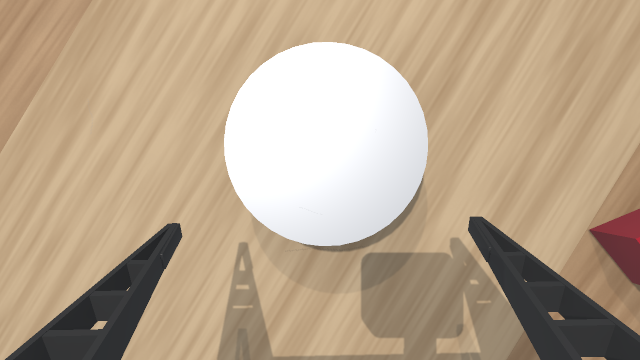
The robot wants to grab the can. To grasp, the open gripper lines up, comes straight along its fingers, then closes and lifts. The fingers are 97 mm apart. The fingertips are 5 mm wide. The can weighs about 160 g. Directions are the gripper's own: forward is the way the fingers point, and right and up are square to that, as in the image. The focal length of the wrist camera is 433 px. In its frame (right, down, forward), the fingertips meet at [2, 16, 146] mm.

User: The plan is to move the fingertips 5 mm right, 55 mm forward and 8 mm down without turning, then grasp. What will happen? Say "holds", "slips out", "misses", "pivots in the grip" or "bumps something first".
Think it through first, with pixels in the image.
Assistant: Open fingertips: [230, 180] and [440, 175]
Their height above the table: 16 mm
Way in: clear.
The fingers overlap it by 22 mm from their tips.
Width at the pads: 80 mm
Once gripped, the pads press on it about 15° from head-on.
Weight: about 160 g
Center of mass: [325, 147]
The pads can hold that.
Answer: holds
